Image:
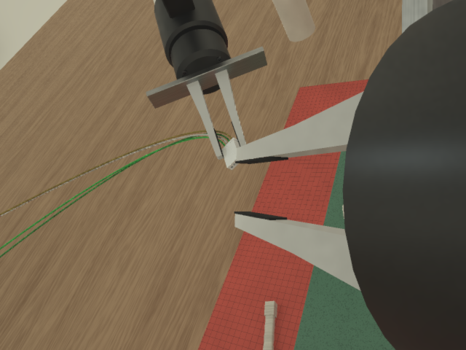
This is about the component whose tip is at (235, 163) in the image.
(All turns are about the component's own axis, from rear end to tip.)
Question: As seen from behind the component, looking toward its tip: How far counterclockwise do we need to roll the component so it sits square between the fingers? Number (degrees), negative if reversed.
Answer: 32
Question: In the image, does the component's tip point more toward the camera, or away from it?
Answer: Toward
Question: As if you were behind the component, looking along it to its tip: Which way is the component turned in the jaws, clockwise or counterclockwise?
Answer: Clockwise
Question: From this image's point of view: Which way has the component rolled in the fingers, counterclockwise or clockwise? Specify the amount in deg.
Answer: 32° counterclockwise
